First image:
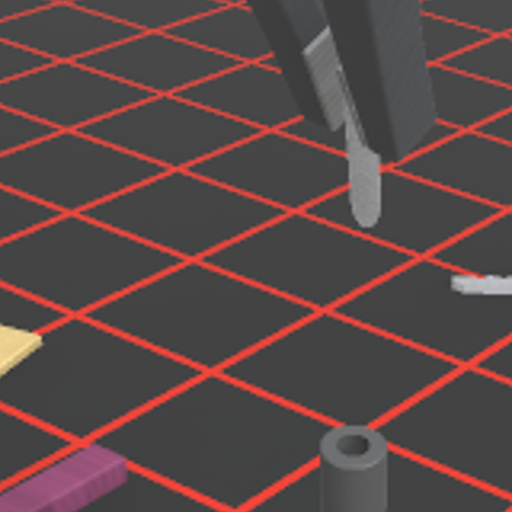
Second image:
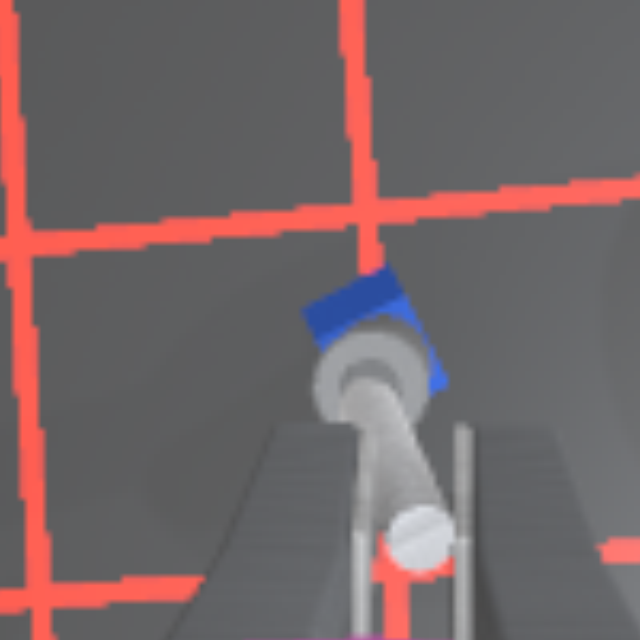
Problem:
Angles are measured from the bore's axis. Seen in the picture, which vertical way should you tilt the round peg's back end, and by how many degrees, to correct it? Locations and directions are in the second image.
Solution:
Up, 15°

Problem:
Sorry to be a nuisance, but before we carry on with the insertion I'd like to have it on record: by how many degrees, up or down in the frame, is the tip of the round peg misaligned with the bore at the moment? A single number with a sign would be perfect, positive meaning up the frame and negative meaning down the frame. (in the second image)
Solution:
+15°

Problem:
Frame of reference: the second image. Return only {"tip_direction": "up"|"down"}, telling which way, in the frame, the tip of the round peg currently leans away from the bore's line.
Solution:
{"tip_direction": "up"}

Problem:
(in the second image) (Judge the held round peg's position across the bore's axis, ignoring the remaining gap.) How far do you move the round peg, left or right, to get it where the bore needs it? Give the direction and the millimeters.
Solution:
1.0 mm left

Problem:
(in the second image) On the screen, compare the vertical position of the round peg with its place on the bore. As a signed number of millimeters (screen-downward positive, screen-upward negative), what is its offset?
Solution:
-2.3 mm

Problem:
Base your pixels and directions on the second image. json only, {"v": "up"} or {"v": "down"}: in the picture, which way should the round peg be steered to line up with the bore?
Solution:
{"v": "down"}

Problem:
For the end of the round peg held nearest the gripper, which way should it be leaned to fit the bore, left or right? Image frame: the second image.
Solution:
left

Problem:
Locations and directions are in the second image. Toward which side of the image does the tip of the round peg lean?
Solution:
Left
